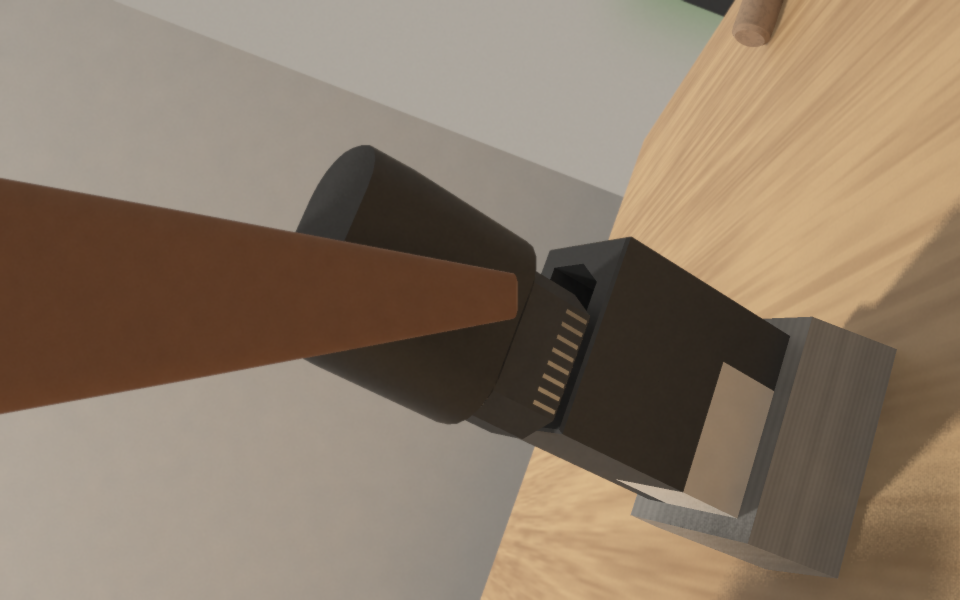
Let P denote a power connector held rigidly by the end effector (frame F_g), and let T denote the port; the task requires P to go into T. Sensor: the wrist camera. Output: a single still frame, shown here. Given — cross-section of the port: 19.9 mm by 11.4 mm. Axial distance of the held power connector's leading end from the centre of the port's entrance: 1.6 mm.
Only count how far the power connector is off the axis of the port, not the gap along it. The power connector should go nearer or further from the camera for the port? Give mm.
Further, 4.7 mm.
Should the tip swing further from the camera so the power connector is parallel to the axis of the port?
No
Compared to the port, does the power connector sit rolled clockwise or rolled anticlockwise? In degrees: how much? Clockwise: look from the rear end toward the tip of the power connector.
Clockwise, 0.5°
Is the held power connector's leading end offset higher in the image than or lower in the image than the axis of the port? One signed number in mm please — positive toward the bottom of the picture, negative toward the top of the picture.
4.3
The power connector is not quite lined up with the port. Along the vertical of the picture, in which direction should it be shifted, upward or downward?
Upward
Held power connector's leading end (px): (545, 365)
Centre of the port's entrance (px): (553, 332)
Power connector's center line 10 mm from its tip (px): (486, 333)
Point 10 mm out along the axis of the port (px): (493, 299)
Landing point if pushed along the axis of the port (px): (554, 370)
